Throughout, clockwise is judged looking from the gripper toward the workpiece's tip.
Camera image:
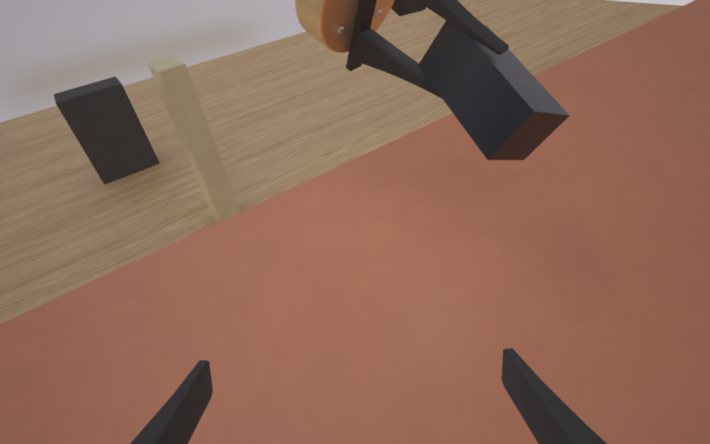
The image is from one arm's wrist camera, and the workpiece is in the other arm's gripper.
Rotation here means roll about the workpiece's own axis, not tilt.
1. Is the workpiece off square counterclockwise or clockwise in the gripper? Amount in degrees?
16° counterclockwise
